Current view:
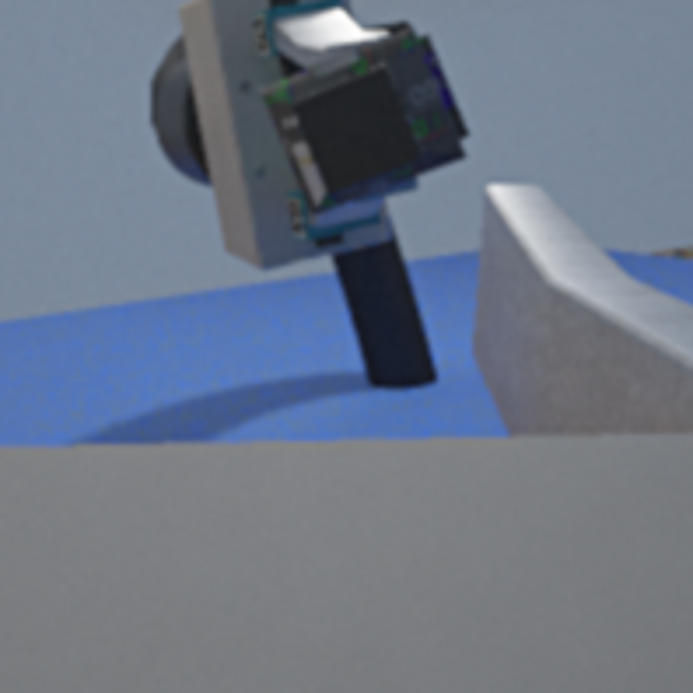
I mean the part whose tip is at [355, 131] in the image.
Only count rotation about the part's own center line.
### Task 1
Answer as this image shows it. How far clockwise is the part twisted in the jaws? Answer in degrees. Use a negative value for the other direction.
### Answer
-12
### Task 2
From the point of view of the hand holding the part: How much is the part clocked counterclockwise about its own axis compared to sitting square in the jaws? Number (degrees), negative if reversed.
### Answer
-12
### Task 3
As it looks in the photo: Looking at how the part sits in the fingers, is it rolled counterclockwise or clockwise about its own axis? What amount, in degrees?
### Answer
12 degrees counterclockwise
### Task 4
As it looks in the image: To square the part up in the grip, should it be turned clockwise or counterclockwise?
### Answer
clockwise
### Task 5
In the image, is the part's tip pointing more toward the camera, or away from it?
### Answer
toward
